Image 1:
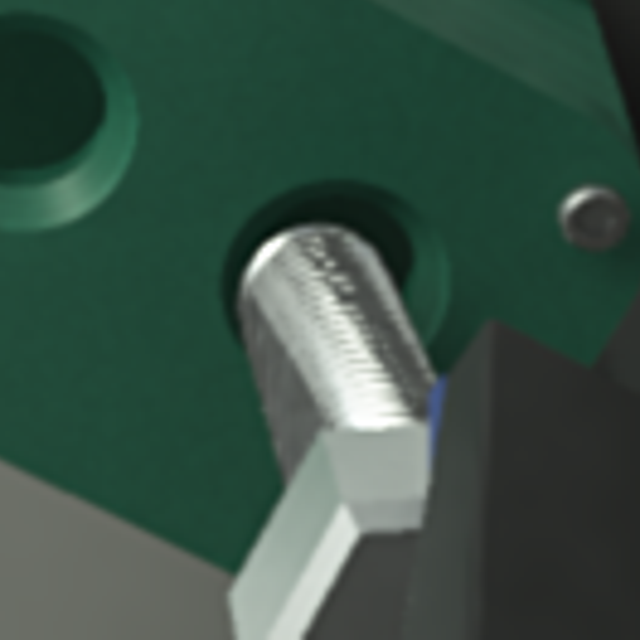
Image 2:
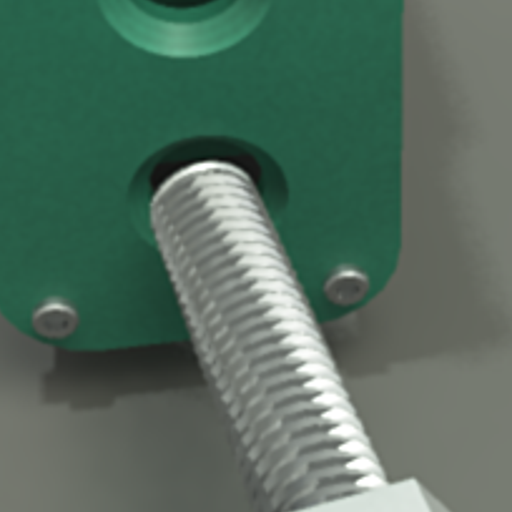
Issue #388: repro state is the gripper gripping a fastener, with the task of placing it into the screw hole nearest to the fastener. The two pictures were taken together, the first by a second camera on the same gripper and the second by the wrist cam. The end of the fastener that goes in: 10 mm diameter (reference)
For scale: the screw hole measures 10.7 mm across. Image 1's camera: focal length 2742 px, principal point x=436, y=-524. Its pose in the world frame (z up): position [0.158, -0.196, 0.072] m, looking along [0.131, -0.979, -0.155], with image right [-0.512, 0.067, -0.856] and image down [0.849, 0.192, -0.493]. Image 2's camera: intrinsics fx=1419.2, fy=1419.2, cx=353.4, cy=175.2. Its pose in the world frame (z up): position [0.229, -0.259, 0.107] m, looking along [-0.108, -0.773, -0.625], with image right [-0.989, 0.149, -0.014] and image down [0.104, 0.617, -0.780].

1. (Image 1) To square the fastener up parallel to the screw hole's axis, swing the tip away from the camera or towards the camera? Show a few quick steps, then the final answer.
If it were straight, the fastener would be seen about 28° from end-on
It's seen about 20° from end-on
Its back end leans 28 - 20 = 8° towards the camera, so its tip points away from the camera
So: Towards
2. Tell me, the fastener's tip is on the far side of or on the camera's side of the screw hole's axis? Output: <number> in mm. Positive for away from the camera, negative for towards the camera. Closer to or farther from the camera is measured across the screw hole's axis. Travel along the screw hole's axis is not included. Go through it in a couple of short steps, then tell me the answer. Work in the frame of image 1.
Image 1: tip at x=316, y=299, screw hole at x=335, y=286
Image 2: tip at x=202, y=203, screw hole at x=208, y=199
Let g be the gap along the axis, d the offset away from image 1's camera, and s the offset to the right in image 1
s ≈ -1.3 mm
In image 1 it looks 0.7 mm out along the axis: 0.46 g + 0.89 d + 0.01 s = 0.7
In image 2 it looks -0.5 mm across the axis (right is positive): -0.84 d + 0.55 s = -0.5
Solving: g = 2.0 mm, d = -0.3 mm
So: -0.3
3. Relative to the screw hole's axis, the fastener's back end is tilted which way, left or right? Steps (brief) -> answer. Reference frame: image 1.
Tip at x=316, y=299
30 mm back along its center line: x=381, y=488
If it were straight, that would be at x=329, y=574
The difference has a component of 56.6 px right
At about 18.95 px/mm, that's 56.6 / 18.95 = 3.0 mm
Its back end leans asin(3.0 / 30) = 6° that way, so its tip points left
So: Right
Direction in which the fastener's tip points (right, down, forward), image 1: [-0.16, -0.04, 0.99]
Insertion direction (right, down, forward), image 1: [-0.07, -0.19, 0.98]
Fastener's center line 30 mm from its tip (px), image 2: x=301, y=449
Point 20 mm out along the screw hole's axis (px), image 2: x=225, y=356
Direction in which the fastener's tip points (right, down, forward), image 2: [-0.32, -0.59, 0.74]
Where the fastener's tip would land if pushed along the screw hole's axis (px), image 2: x=201, y=190
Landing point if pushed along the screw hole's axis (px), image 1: x=315, y=284
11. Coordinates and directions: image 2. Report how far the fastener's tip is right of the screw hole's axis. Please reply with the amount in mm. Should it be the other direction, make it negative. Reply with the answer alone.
-0.5
